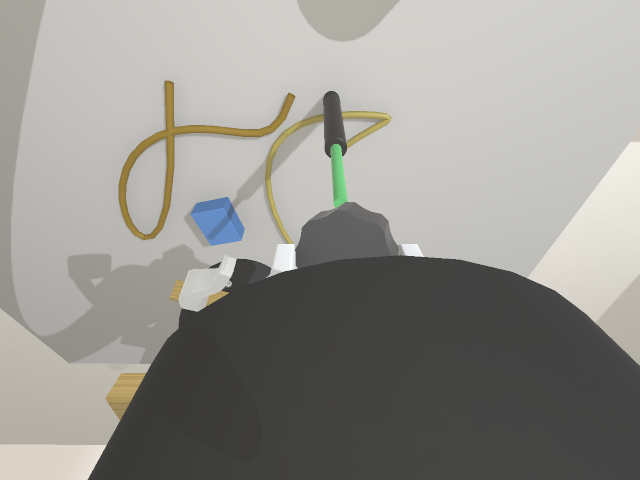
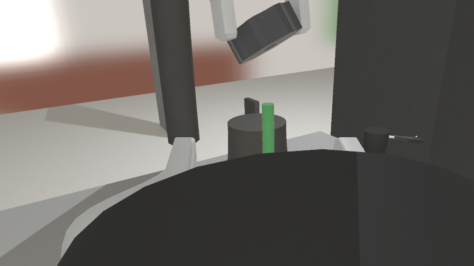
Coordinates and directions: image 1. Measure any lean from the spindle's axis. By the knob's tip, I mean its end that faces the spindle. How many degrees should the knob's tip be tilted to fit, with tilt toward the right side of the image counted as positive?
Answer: -14°

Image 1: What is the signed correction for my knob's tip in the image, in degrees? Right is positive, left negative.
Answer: -14°

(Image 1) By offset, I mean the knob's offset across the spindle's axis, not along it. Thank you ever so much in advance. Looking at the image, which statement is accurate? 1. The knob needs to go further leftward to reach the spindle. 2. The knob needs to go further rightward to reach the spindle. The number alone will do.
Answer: 1

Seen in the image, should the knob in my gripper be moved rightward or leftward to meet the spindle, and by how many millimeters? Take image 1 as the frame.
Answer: Leftward, 2.1 mm

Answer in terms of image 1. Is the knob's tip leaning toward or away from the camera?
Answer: It's leaning away from the camera.
